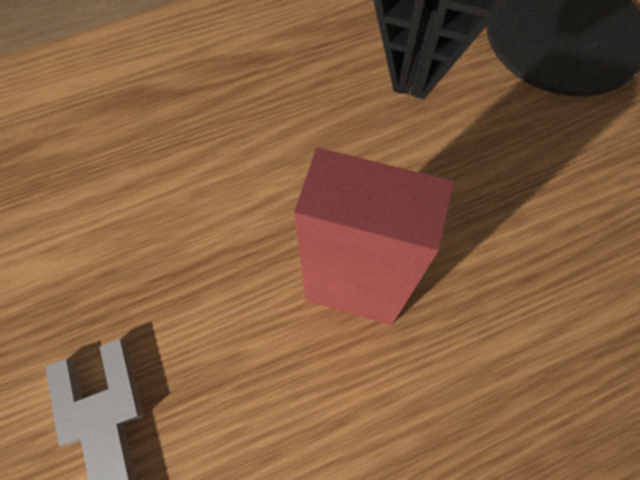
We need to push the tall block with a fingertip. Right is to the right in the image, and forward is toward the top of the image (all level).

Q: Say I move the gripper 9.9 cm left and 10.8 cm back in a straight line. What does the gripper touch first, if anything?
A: The tall block
